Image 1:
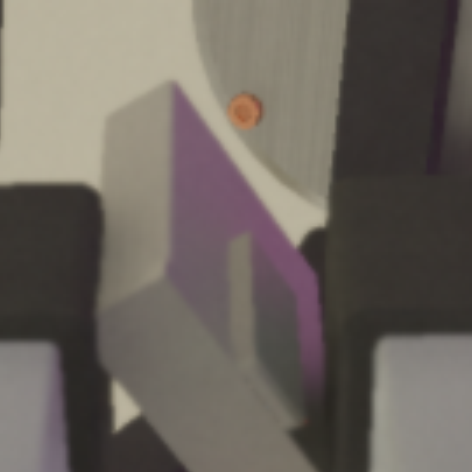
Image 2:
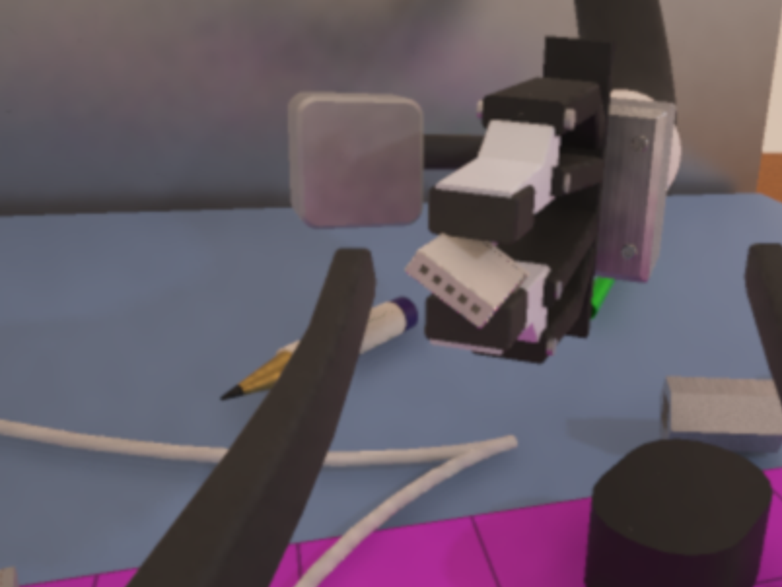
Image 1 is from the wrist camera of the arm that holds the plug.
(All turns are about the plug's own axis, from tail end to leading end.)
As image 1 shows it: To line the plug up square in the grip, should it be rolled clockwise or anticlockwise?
clockwise
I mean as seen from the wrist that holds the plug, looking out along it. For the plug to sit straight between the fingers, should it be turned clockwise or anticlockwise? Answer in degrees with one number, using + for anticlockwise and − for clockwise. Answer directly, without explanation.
-32
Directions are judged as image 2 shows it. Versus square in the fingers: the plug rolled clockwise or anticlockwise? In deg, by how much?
clockwise, 32°
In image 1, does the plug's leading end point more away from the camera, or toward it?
away
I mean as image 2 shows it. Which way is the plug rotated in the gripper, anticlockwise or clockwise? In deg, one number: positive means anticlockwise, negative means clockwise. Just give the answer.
-32
